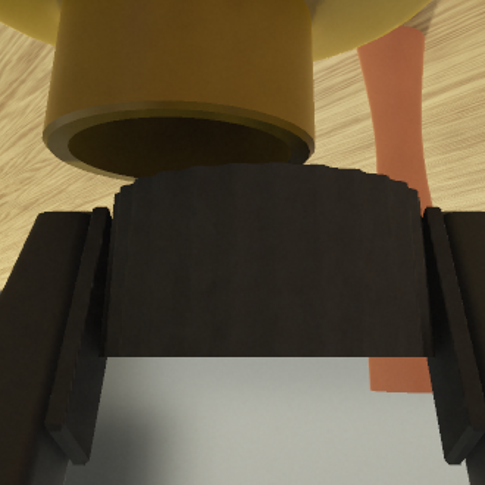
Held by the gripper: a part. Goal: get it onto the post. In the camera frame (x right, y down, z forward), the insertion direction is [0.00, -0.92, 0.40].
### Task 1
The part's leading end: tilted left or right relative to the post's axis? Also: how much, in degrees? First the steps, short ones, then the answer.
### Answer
Leading end at (267, 204)
10 mm back along its center line: (267, 307)
If it were straight, that would be at (267, 307)
The difference has a component of 0.0 px right
At about 10.37 px/mm, that's 0.0 / 10.37 = 0.0 mm
Its rear end leans asin(0.0 / 10) = 0° that way
Answer: 0 degrees
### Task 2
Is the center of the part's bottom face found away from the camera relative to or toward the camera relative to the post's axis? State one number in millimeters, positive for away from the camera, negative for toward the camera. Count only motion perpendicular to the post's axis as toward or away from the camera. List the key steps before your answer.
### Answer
Leading end at (267, 204), post at (181, 154)
Gap along the axis ≈ 3.1 mm
Pushed straight on, it lands at (267, 174)
Its miss has a component of 18.5 px away from the camera
Scale that way ≈ 2.77 px/mm
Offset = 18.5 / 2.77 = 6.7 mm
Answer: 6.7
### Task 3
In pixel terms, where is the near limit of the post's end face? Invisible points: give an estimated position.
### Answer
(172, 109)
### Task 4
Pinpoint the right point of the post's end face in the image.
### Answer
(308, 157)
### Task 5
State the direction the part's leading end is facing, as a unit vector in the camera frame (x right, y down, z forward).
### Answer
[0.00, -0.92, 0.40]
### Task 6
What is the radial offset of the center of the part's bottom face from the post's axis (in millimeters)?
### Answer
10.8 mm
